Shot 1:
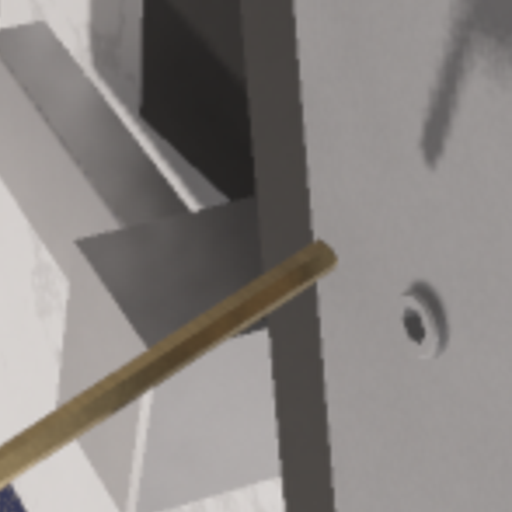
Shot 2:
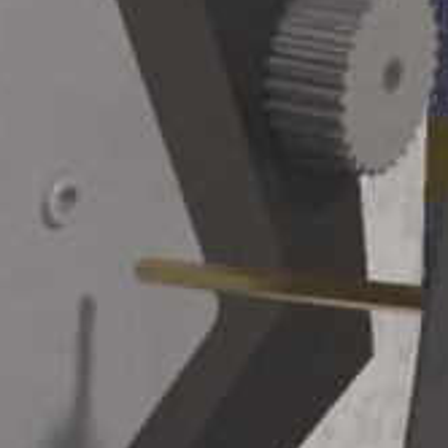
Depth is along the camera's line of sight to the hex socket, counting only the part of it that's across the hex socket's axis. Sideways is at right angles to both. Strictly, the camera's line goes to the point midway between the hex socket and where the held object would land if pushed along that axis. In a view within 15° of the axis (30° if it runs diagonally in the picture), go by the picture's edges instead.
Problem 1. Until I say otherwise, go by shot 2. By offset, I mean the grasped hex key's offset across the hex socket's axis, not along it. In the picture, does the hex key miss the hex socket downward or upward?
It misses downward in the picture.

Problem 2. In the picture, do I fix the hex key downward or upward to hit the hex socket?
Fix it upward in the picture.

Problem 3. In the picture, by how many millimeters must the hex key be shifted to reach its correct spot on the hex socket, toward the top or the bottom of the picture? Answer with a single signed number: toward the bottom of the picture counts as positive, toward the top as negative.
-6.3 mm

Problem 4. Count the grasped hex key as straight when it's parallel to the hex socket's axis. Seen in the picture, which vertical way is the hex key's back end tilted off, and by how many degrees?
Up, 5°

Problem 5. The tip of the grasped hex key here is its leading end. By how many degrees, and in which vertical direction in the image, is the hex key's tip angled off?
5° down

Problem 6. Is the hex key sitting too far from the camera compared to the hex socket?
Yes

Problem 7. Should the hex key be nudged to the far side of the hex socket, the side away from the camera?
No

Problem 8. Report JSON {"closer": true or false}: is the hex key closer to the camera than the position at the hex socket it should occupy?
{"closer": false}

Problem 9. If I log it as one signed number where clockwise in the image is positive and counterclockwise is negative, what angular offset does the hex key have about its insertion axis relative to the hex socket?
11°

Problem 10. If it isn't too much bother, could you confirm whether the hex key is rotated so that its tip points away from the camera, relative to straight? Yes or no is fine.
Yes
